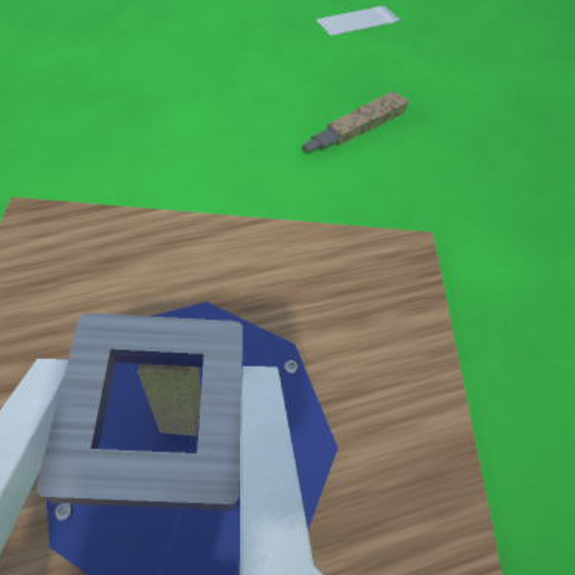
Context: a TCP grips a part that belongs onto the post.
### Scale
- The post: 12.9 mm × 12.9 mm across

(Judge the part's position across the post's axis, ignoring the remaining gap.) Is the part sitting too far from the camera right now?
No

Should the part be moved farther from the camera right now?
Yes

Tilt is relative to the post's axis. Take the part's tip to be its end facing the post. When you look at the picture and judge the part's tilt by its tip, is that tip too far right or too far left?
The tip is too far left.

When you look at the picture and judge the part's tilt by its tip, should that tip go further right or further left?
The tip should go further right.

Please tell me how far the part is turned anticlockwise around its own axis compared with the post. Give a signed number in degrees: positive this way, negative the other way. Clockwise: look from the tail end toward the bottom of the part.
3

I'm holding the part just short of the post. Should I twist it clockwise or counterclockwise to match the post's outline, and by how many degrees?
Clockwise, 3 degrees.

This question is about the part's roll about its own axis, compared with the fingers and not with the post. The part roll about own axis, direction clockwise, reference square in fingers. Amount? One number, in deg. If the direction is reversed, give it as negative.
0
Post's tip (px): [166, 348]
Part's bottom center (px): [153, 409]
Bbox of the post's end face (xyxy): [141, 327, 191, 371]
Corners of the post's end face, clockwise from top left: [149, 327], [191, 331], [184, 371], [141, 367]
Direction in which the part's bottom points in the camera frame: [-0.07, 0.61, 0.79]
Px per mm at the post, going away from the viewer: 3.5
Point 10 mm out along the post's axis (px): [163, 332]
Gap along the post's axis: 3.2 mm
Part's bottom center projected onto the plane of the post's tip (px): [155, 413]
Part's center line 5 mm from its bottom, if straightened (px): [151, 402]
